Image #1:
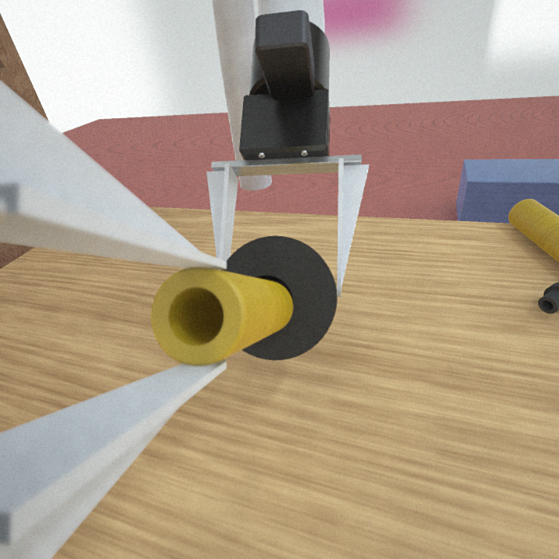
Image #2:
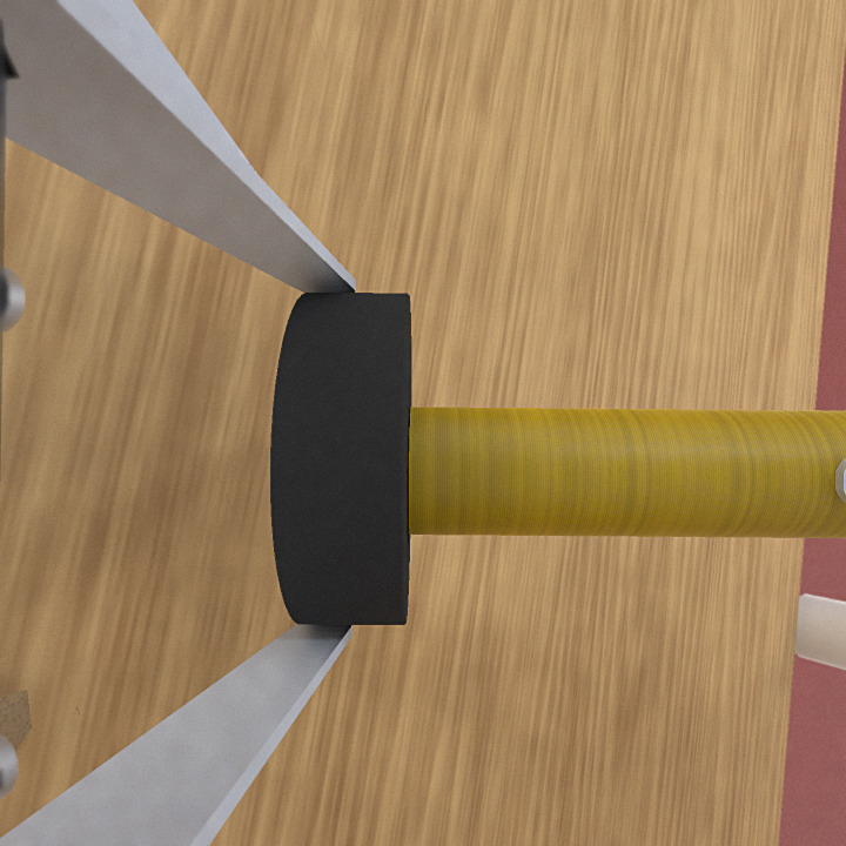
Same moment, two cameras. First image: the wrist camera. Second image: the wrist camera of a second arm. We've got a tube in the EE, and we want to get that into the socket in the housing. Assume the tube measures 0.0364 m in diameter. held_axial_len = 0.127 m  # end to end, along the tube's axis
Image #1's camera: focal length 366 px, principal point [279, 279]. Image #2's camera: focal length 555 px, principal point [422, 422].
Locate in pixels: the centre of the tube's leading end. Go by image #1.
[267, 306]

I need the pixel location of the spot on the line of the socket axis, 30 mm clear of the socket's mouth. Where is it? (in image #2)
[515, 476]

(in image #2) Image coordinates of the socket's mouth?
[409, 475]

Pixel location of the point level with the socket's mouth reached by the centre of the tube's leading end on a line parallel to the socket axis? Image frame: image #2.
[409, 470]

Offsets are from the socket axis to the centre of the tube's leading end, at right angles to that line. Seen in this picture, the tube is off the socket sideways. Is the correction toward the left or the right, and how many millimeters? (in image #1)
Toward the left, 1.1 mm

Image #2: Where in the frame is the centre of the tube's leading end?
[410, 470]

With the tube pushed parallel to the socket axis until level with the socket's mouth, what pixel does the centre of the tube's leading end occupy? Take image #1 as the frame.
[267, 306]

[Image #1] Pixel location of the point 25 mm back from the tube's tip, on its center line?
[259, 307]

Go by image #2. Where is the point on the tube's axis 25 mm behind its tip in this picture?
[497, 470]

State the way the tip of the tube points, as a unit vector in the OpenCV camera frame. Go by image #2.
[-1.00, -0.01, 0.00]

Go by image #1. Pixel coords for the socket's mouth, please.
[265, 302]

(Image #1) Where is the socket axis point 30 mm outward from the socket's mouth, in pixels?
[255, 303]

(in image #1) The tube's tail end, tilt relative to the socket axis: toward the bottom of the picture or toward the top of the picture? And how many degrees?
0.2° up

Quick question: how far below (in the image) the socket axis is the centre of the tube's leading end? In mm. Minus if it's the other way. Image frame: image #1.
+2.9

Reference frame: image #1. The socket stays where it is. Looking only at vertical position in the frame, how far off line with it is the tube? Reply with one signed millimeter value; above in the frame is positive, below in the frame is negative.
-2.9 mm
